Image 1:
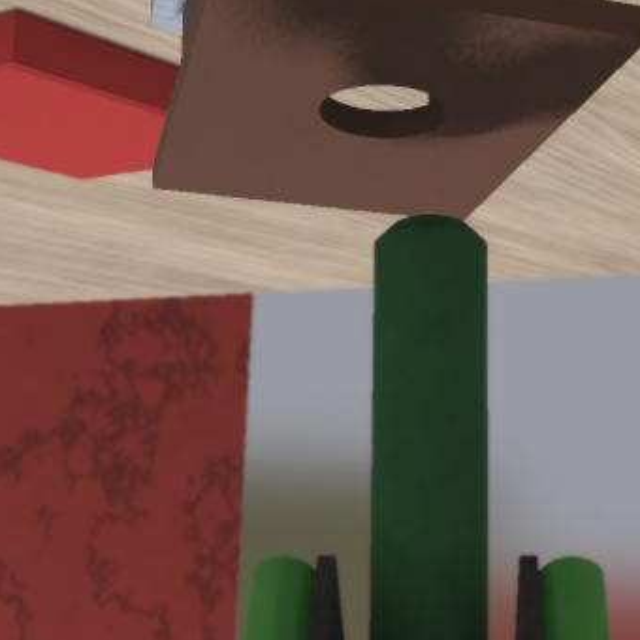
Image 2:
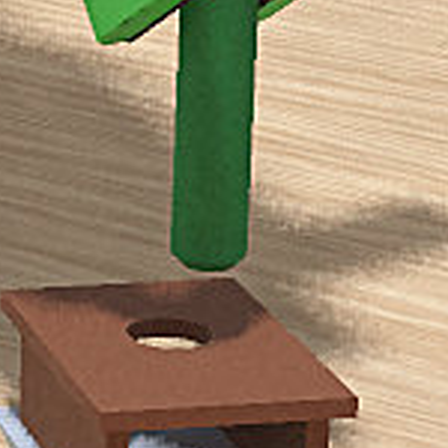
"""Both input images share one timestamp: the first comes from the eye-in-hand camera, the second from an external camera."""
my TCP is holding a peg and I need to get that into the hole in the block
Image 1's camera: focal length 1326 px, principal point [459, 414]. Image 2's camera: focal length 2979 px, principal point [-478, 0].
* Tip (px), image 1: [430, 227]
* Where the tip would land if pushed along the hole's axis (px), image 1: [431, 122]
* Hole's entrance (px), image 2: [169, 333]
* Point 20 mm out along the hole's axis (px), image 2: [175, 187]
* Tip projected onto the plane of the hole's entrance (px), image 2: [204, 333]
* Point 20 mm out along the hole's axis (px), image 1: [381, 338]
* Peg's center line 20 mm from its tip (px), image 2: [214, 116]
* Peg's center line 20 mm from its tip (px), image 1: [429, 454]
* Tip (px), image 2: [207, 264]
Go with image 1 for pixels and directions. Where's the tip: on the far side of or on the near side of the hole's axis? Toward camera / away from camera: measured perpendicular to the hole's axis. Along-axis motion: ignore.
Far side
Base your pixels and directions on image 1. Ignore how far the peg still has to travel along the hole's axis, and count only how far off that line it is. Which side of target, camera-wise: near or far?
Far.
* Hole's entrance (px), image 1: [383, 113]
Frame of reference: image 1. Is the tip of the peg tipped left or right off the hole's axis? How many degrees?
0.0°
